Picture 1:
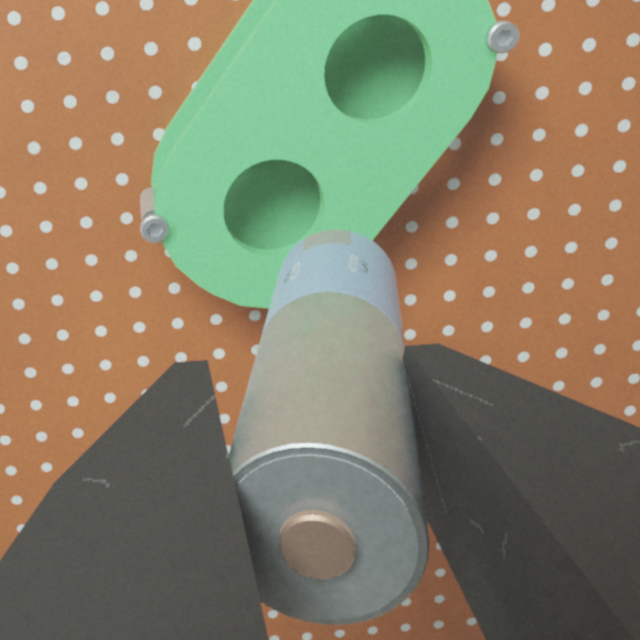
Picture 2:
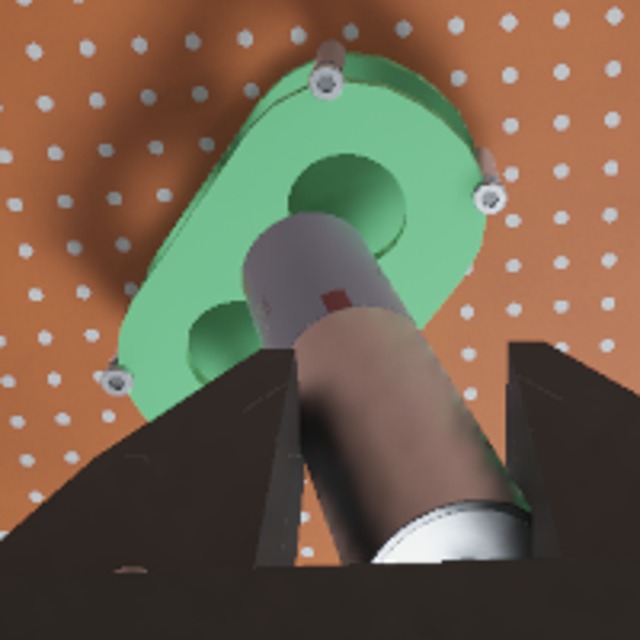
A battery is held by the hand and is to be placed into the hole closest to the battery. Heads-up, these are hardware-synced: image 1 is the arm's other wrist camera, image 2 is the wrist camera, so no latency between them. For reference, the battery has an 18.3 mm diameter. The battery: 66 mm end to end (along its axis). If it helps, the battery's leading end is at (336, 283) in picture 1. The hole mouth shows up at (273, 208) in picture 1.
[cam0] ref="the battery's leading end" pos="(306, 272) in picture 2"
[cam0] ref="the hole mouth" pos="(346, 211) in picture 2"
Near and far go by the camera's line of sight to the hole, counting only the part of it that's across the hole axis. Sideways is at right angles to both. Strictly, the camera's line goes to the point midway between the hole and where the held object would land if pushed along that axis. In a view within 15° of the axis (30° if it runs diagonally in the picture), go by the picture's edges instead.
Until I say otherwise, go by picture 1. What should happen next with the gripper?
Swing the battery's back end 12° right and 11° to the far side, pivoting on its tip. Shift the battery 3 mm left and 4 mm to the near side. Then guide it straight in.
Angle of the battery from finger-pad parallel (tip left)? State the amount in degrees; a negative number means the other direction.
-15
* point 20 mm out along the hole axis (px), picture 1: (294, 244)
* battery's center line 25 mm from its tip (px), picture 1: (331, 348)
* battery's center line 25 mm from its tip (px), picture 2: (350, 362)
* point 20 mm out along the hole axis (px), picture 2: (342, 257)
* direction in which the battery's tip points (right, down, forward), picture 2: [-0.29, -0.47, 0.84]
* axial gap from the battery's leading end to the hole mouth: 32 mm
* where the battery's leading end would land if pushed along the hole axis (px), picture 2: (318, 197)
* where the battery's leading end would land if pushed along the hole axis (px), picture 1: (296, 220)
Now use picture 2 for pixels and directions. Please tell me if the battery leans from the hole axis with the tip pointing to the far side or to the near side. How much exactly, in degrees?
1° to the near side
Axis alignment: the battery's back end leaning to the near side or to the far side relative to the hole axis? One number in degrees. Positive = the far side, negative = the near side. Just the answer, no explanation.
1
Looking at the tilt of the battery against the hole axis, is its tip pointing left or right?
left
